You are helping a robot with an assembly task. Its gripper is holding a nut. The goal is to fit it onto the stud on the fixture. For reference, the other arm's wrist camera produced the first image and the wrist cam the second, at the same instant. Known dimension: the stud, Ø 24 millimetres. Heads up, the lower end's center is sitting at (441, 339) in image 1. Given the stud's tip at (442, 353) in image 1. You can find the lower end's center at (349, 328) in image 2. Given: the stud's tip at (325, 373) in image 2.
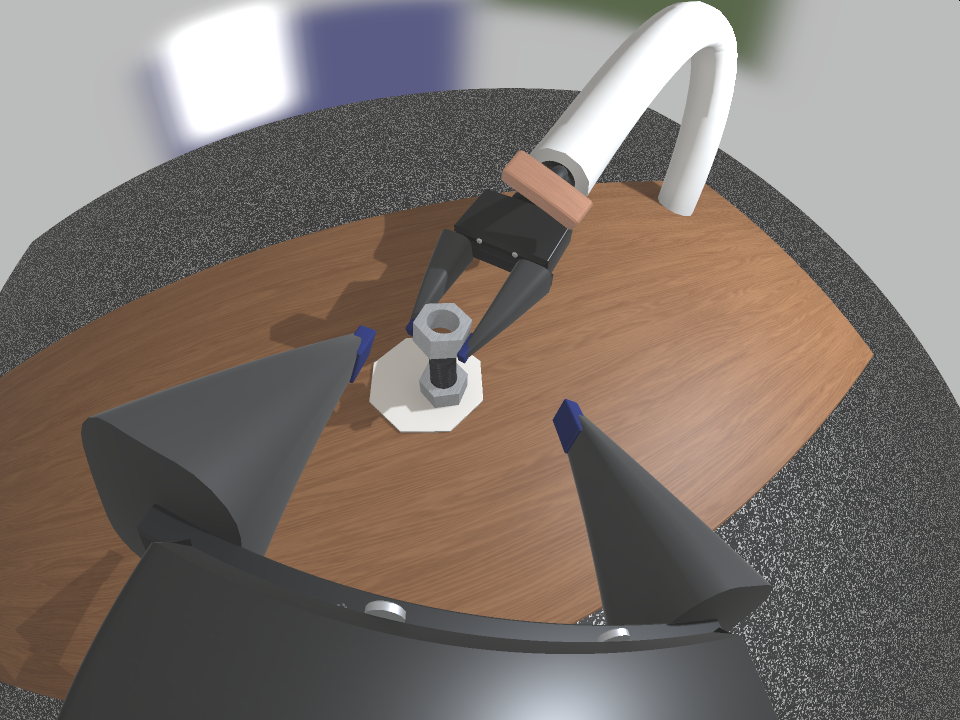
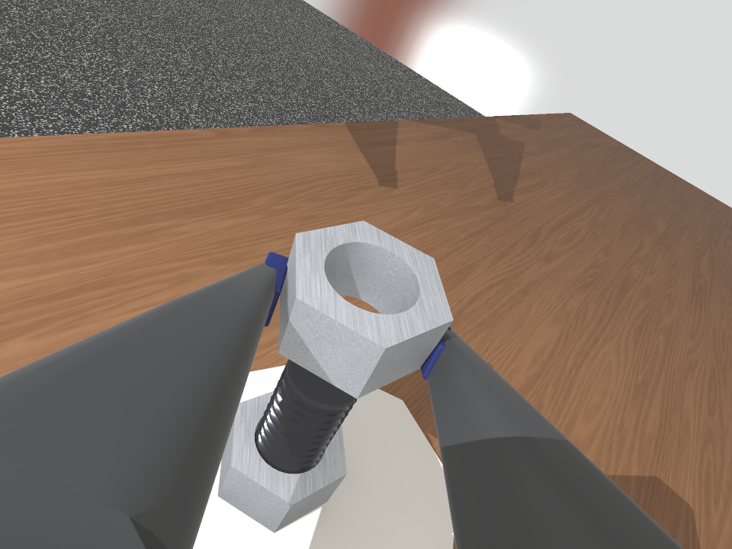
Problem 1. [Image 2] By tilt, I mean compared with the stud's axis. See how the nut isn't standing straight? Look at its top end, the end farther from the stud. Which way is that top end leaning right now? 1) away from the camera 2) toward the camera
2
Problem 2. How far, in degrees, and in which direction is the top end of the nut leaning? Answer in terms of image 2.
2° to the left
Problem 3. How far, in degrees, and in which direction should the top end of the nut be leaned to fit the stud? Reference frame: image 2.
2° to the right
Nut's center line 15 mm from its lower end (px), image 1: (442, 326)
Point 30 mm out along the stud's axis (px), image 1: (441, 329)
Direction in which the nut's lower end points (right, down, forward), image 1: [-0.15, 0.61, 0.78]
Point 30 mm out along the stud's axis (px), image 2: (363, 302)
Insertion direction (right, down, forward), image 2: [-0.38, 0.73, 0.57]
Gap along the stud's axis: 19 mm
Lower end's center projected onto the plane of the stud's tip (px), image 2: (326, 371)
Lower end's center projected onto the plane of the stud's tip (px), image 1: (441, 354)
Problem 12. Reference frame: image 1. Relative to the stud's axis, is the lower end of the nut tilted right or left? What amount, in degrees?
6 degrees left
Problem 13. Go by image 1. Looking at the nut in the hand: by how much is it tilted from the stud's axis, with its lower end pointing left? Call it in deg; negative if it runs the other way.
6
